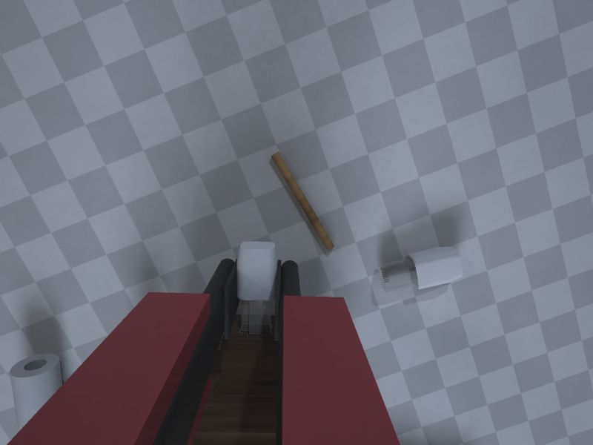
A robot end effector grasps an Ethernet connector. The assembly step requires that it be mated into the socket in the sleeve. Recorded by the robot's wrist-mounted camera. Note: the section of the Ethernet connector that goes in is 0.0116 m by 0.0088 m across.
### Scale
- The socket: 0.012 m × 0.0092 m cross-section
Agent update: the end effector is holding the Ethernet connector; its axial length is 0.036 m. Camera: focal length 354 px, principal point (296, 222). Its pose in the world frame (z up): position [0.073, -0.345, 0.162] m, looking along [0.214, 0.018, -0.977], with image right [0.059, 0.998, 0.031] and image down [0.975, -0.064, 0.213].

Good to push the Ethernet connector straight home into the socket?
Yes. It's lined up and straight, so slide it straight in.
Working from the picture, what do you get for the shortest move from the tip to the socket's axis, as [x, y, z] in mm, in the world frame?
[0.0, -0.1, -0.1]
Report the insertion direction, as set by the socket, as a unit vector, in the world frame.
[0.99, -0.10, 0.00]
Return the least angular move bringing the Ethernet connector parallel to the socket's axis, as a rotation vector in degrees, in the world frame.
[0, -1, 0]
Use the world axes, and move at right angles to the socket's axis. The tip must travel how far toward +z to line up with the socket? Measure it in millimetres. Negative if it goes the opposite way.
0
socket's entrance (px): (256, 328)
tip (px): (256, 328)
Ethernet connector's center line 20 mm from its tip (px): (257, 282)
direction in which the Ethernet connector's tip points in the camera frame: [-0.04, 0.97, 0.22]
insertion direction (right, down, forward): [-0.04, 0.98, 0.21]
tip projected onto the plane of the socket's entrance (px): (256, 328)
